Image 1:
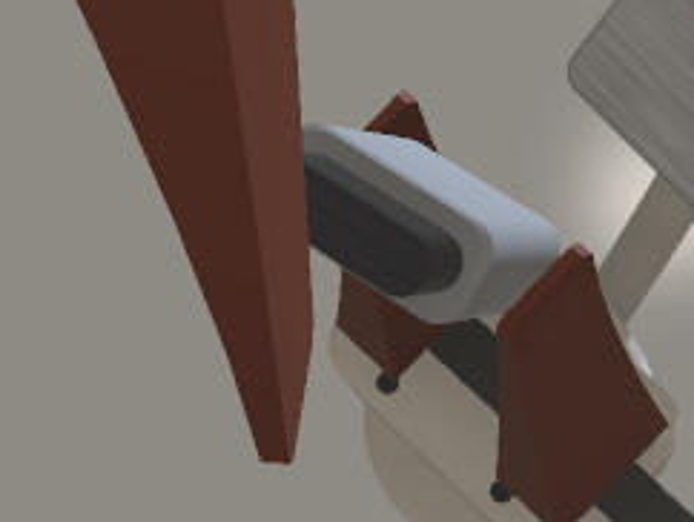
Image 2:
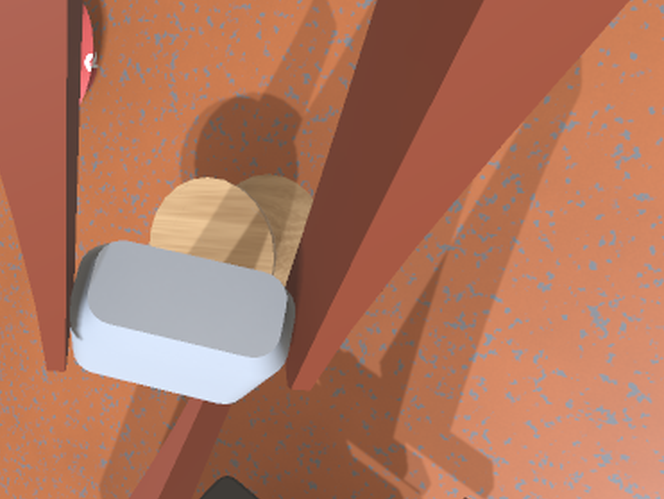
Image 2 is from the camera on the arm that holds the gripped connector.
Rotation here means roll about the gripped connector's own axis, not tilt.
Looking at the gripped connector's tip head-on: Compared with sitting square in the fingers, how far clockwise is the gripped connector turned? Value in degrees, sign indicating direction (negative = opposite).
-10
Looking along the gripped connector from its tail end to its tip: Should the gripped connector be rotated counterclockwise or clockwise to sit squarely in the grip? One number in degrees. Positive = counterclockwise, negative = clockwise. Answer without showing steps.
+10
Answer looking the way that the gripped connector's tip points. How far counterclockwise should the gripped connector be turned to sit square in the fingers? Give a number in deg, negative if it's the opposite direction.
+10
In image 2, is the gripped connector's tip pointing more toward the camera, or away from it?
Away
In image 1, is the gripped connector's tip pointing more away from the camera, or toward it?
Toward
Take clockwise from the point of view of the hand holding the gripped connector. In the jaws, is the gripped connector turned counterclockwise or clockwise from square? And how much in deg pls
10° clockwise
